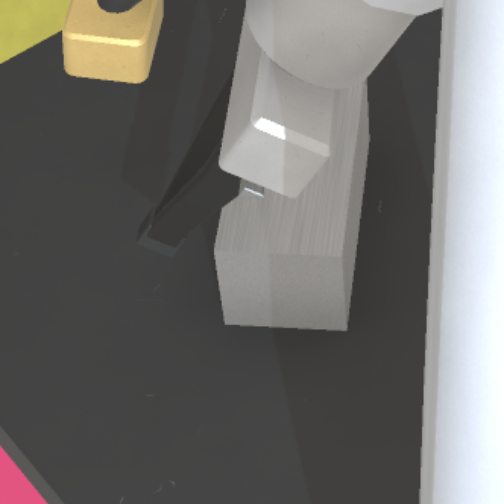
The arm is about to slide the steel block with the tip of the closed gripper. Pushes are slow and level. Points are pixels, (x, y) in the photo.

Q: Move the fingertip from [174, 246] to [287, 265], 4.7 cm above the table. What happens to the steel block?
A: It slides, and turns counterclockwise by about 30° (seen from above).

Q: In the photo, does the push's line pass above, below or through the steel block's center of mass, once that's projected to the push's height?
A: Below it

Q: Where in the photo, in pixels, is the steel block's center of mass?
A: [297, 191]

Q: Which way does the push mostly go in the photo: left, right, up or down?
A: right
